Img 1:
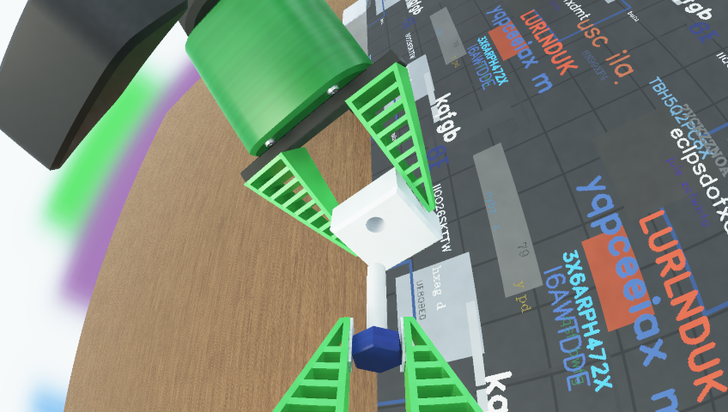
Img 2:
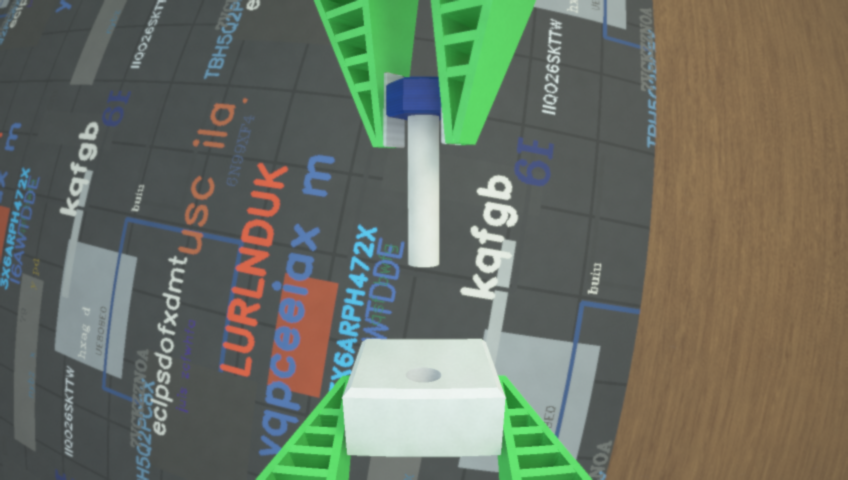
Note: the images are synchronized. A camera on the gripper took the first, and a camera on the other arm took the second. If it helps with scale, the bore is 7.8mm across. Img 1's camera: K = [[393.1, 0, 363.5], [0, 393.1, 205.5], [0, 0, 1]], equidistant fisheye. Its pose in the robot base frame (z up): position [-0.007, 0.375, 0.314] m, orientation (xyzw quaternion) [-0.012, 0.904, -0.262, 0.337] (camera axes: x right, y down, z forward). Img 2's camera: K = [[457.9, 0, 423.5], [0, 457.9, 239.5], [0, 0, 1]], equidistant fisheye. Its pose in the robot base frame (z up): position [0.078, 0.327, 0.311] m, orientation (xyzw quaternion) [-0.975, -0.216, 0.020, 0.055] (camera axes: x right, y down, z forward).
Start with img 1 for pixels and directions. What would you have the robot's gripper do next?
It's lined up and straight, so push it straight in.
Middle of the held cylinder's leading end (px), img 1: (376, 269)
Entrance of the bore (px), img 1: (375, 224)
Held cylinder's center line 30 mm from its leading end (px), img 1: (377, 341)
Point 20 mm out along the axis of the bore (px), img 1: (376, 260)
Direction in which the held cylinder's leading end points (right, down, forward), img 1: [0.02, -0.57, 0.82]
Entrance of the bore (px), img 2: (423, 374)
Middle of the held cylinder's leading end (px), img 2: (423, 263)
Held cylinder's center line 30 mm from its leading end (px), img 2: (423, 114)
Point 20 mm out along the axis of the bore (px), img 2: (423, 285)
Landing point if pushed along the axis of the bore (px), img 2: (423, 374)
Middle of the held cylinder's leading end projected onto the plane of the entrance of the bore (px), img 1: (375, 224)
